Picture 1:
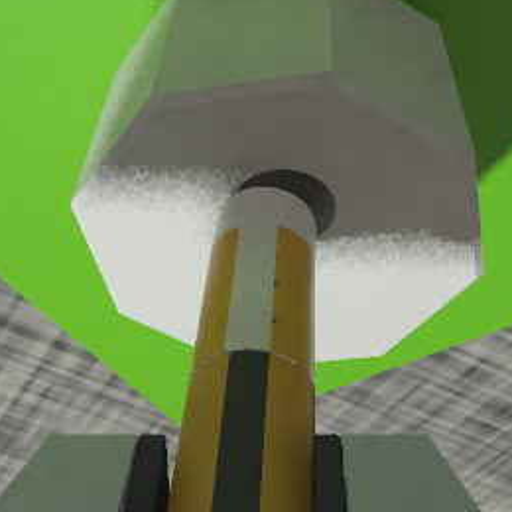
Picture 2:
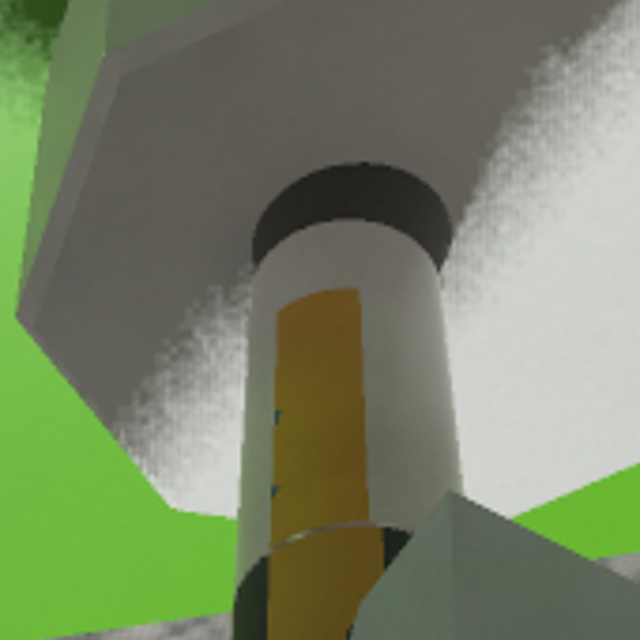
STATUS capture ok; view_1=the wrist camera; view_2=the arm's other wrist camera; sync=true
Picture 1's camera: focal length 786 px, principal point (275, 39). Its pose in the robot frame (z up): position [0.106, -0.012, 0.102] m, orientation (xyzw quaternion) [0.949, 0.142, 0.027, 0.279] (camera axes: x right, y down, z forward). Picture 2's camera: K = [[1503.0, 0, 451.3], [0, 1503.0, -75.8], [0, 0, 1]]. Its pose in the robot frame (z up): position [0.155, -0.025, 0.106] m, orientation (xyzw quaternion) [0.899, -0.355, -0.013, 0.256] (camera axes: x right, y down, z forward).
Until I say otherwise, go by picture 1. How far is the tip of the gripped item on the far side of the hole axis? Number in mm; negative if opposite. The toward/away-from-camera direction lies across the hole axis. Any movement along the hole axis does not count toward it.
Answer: +1
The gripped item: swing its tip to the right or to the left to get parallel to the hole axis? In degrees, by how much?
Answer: 1° left
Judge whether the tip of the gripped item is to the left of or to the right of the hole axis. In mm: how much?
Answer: 2 mm left
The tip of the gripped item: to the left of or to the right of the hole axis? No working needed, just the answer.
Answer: Left
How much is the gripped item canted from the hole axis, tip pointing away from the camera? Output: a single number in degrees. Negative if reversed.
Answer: +5
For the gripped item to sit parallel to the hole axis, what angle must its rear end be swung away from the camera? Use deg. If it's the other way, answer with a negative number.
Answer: +5
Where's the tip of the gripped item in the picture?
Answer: (265, 224)
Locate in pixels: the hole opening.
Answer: (283, 209)
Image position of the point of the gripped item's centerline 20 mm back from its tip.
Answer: (251, 386)
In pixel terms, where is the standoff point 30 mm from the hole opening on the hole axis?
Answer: (275, 497)
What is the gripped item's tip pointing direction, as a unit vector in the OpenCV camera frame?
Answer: [0.05, -0.47, 0.88]
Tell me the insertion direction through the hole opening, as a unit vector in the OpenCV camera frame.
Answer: [0.03, -0.54, 0.84]
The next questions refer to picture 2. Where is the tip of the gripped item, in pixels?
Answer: (346, 291)
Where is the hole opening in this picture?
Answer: (352, 243)
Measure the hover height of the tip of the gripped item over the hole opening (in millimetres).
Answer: 2
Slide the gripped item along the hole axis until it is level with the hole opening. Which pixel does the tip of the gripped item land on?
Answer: (342, 269)
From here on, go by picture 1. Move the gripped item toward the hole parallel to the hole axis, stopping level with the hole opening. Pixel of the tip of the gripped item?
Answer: (266, 211)
